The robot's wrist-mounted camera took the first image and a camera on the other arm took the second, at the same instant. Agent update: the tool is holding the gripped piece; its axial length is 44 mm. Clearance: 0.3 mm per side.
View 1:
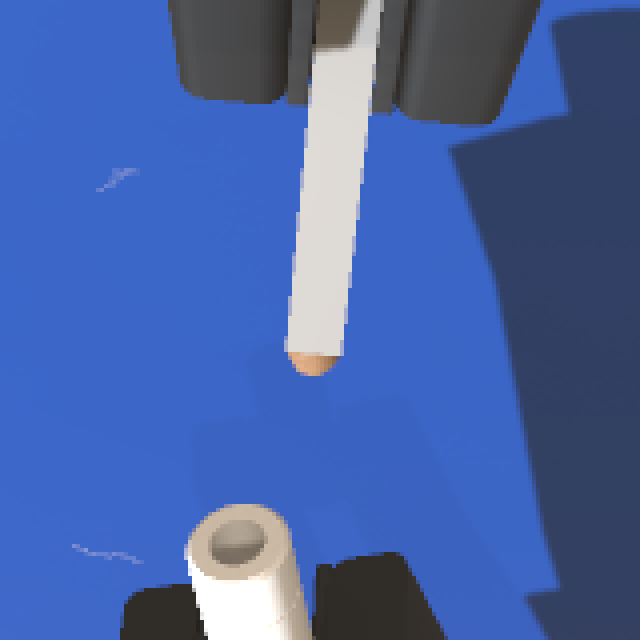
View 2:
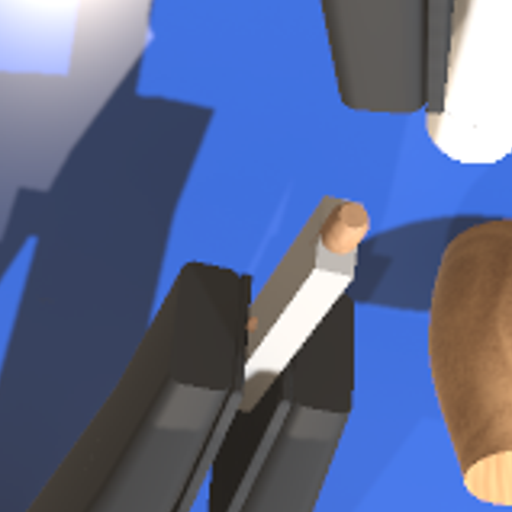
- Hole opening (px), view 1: (237, 542)
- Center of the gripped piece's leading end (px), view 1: (312, 362)
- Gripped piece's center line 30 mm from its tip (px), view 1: (347, 28)
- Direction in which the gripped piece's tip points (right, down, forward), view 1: [-0.11, 0.83, 0.54]
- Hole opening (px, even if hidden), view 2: (472, 125)
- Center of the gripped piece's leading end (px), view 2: (353, 215)
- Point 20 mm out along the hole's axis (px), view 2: (439, 238)
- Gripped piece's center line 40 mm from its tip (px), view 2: (247, 363)
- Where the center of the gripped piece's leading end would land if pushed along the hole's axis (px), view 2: (376, 105)
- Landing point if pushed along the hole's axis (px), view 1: (345, 528)
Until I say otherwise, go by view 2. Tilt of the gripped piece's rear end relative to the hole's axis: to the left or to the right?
Left
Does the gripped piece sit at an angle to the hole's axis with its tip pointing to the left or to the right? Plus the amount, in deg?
Right, 12°
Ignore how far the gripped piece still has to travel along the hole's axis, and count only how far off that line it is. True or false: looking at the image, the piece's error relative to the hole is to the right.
False
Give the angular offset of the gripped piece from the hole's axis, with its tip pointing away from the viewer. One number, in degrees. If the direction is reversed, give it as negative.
-2
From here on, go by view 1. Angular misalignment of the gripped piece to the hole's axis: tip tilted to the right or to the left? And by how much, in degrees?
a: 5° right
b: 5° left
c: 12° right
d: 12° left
d
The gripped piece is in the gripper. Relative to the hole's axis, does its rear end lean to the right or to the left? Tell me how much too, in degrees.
Right, 12°
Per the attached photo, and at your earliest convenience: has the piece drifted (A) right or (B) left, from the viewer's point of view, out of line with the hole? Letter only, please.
A
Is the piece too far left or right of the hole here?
right
